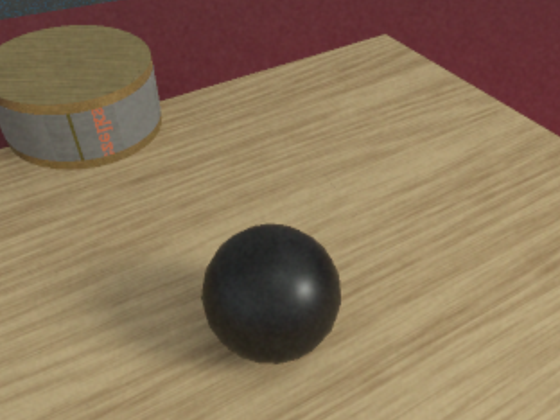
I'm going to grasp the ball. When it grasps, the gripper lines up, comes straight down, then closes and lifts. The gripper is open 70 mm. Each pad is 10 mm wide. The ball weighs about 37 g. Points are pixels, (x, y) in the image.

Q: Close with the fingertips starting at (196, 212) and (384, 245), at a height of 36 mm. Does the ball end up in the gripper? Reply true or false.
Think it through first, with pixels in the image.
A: Way in: clear.
The fingers overlap it by 6 mm from their tips.
They meet a corner or a slope.
That's too steep for friction to hold.
Answer: false
